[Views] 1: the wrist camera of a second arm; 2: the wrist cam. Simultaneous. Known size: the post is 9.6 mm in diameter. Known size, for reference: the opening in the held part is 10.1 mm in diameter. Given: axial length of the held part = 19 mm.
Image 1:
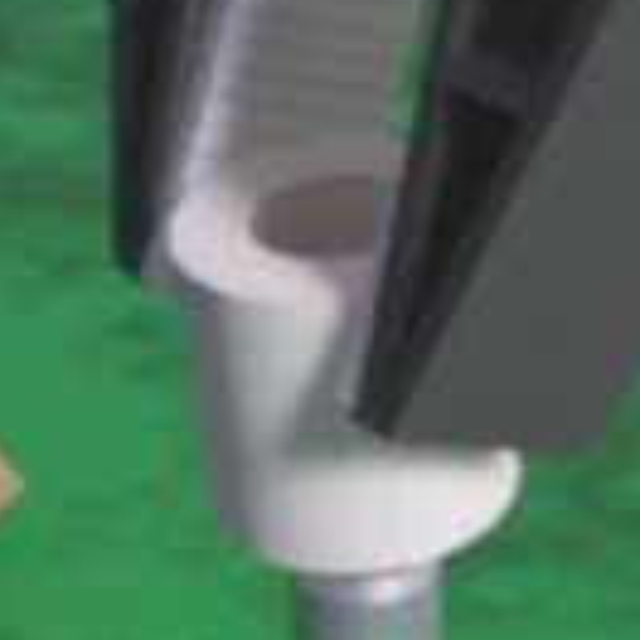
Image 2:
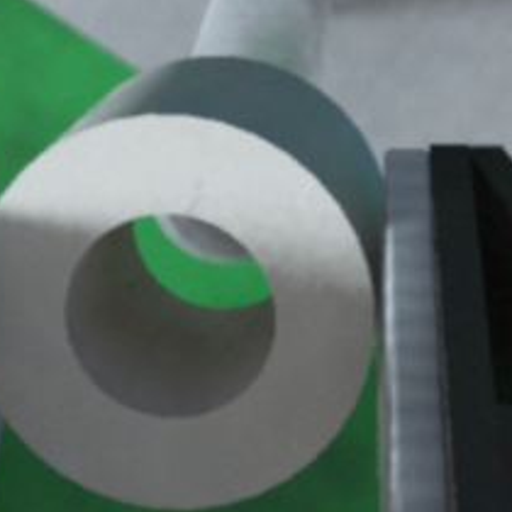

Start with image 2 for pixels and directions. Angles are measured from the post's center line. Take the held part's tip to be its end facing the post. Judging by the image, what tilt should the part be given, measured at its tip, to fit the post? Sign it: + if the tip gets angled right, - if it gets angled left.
-4°
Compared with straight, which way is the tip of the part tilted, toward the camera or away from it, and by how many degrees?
Away from the camera, 6°
